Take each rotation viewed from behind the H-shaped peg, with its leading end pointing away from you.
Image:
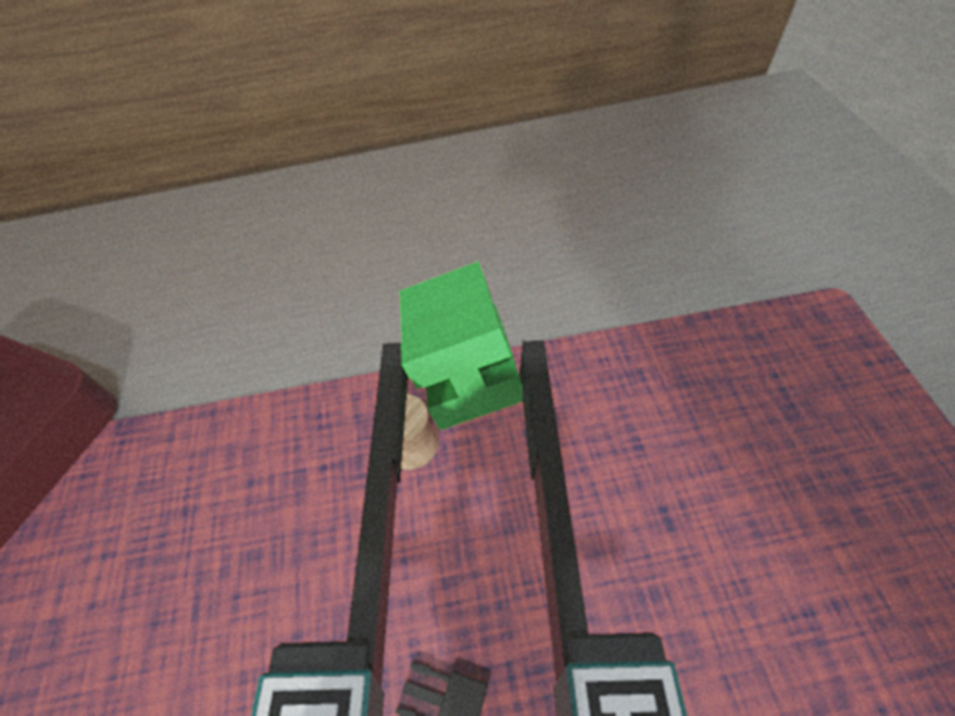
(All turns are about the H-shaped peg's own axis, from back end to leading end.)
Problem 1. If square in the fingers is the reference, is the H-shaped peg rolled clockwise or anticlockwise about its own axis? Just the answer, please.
Anticlockwise
